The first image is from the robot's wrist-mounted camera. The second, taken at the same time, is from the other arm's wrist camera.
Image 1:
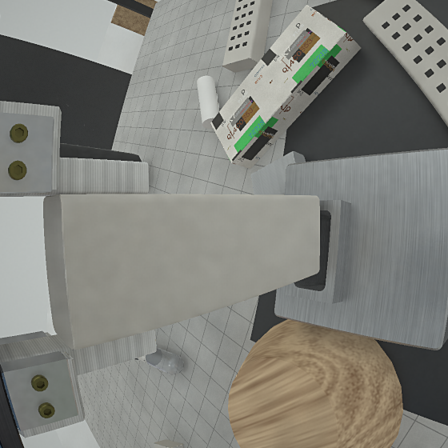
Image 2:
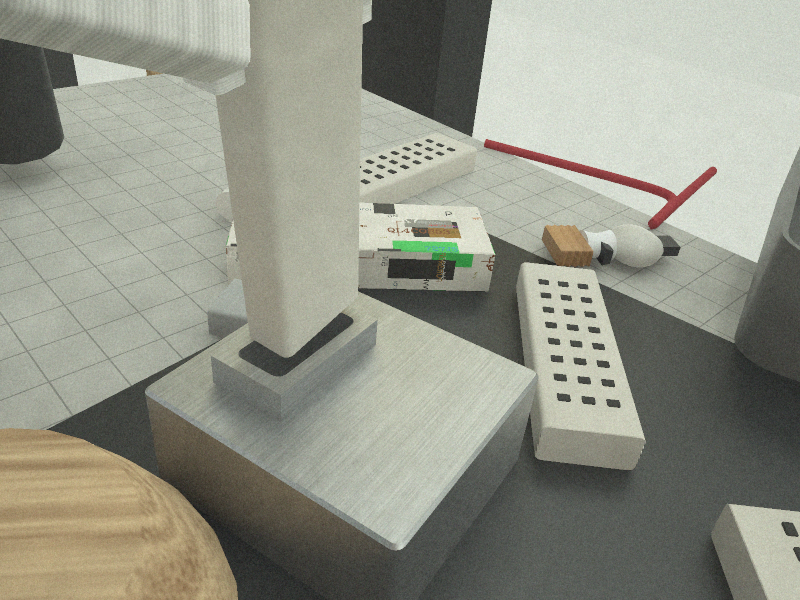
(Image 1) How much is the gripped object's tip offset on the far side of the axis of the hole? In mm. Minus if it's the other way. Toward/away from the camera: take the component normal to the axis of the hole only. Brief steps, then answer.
Image 1: tip at (304, 234), hole at (312, 249)
Image 2: tip at (305, 314), hole at (298, 336)
Let g be the gap along the axis, d the offset away from image 1's camera, and s the offset downward in image 1
s ≈ -7.3 mm
In image 1 it looks 4.4 mm out along the axis: 0.53 g + 0.84 d + 0.03 s = 4.4
In image 2 it looks 7.4 mm out along the axis: 0.79 g + 0.41 d - 0.45 s = 7.4
Solving: g = 3.5 mm, d = 3.3 mm
Answer: 3.3
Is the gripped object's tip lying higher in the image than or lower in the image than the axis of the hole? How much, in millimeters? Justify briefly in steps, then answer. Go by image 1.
Tip at (304, 234), hole at (312, 249)
Gap along the axis ≈ 3.5 mm
Pushed straight in, it lands at (308, 235)
Its miss has a component of 14.5 px up in the image
Scale that way ≈ 1.99 px/mm
Offset = 14.5 / 1.99 = 7.3 mm
Answer: Higher, 7.3 mm
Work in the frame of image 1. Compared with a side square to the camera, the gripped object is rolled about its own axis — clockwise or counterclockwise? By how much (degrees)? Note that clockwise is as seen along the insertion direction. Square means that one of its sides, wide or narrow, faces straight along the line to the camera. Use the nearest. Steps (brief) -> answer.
Across its tip, its midline runs from (304, 195) to (304, 272)
Square to the camera, that would run from (297, 196) to (310, 272)
So it's rolled about 11° clockwise
Answer: Clockwise, 11°
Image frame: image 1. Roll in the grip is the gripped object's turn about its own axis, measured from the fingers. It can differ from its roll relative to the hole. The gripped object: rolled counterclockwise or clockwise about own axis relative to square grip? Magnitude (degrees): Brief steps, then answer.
Across its tip, its midline runs from (304, 195) to (304, 272)
Square in the fingers, that would run from (304, 195) to (304, 272)
So it's rolled about 0°
Answer: 0°
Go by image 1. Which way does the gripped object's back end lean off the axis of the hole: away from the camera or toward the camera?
Toward
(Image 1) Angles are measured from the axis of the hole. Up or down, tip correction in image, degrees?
Down 9°
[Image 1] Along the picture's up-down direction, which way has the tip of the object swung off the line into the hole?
Upward
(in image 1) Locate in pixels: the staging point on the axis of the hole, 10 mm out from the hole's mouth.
(301, 249)
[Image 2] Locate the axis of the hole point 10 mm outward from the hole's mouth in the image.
(298, 311)
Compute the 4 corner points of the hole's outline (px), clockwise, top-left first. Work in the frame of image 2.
(233, 354), (314, 299), (357, 320), (279, 379)
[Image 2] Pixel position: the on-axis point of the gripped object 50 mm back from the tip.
(298, 191)
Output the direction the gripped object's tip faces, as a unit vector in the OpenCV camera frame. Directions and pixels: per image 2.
[-0.05, 0.72, 0.69]
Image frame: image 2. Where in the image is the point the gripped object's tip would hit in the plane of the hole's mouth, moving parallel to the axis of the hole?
(305, 322)
